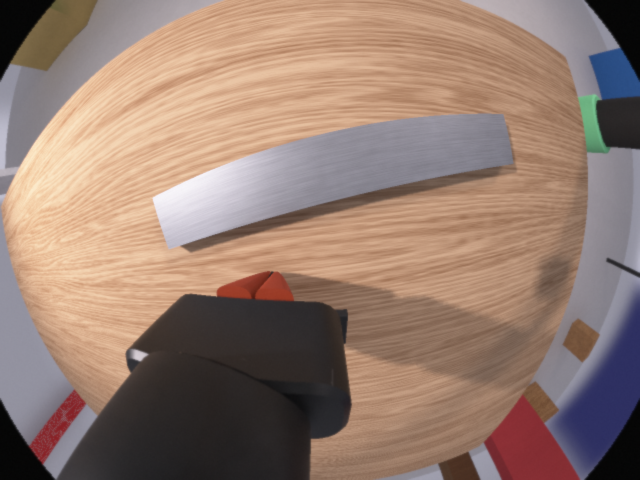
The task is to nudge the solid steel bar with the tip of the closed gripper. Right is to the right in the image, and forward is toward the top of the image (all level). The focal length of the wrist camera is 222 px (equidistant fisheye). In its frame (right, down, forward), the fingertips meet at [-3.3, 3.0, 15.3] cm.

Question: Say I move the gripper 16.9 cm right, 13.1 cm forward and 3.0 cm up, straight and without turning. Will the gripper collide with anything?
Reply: No

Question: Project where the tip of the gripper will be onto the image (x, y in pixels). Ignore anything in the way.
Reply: [518, 111]

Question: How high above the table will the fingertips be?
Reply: 3.6 cm

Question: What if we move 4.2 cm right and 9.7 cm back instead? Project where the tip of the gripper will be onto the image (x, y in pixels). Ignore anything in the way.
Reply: [329, 374]
